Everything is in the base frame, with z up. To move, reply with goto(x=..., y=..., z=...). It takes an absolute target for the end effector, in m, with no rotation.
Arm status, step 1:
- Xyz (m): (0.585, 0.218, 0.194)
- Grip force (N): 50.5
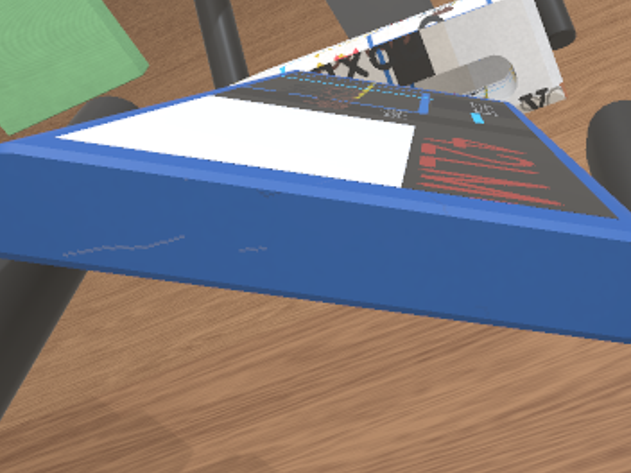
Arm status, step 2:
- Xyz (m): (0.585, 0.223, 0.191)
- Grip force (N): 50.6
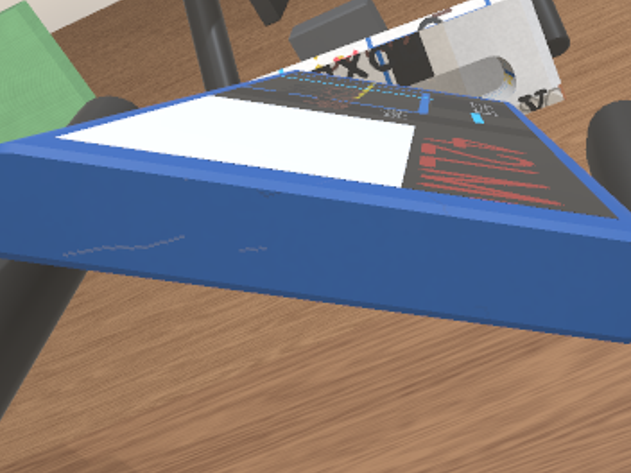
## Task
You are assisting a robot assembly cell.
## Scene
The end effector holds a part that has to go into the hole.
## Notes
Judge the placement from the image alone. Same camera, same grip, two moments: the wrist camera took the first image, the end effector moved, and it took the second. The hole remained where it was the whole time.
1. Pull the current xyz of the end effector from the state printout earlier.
(0.585, 0.223, 0.191)

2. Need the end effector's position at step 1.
(0.585, 0.218, 0.194)
